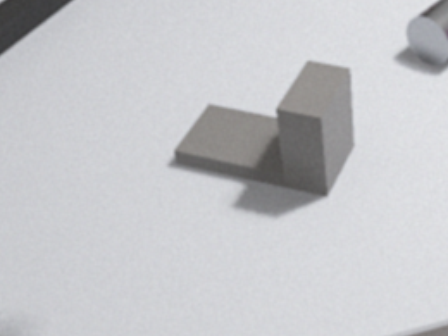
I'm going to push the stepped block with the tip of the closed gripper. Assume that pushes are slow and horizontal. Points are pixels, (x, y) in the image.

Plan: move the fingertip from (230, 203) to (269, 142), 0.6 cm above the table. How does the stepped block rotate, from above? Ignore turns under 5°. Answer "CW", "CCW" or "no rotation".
CW

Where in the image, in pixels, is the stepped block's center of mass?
(293, 133)
